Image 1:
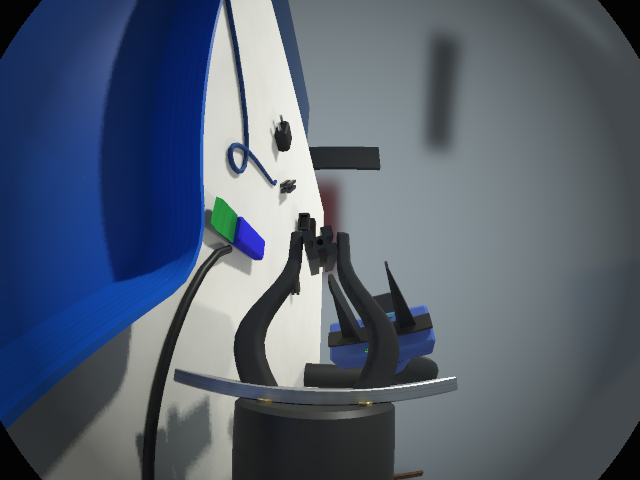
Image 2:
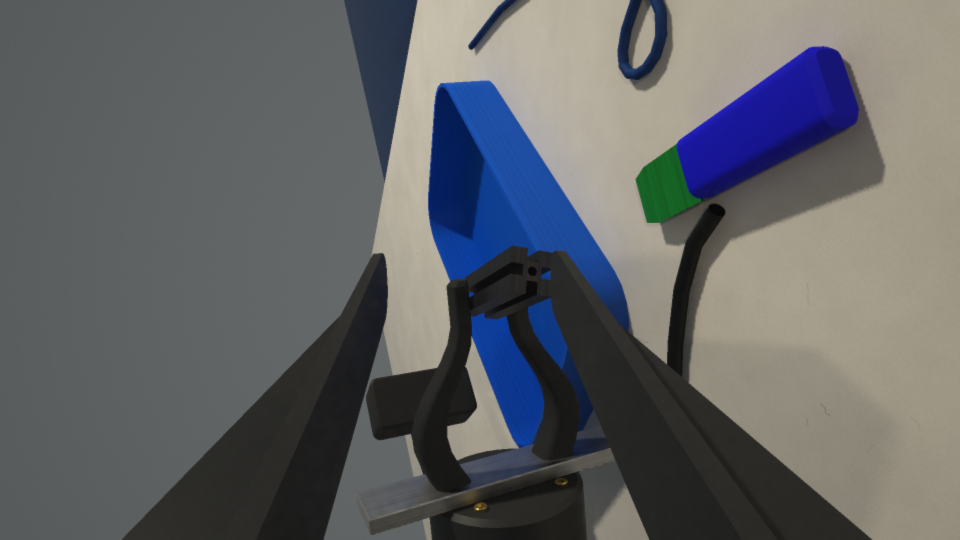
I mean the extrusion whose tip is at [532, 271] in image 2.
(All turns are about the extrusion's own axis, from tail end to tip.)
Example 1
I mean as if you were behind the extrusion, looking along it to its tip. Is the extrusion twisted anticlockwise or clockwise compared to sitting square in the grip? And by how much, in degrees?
16 degrees anticlockwise

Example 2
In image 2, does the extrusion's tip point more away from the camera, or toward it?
Toward
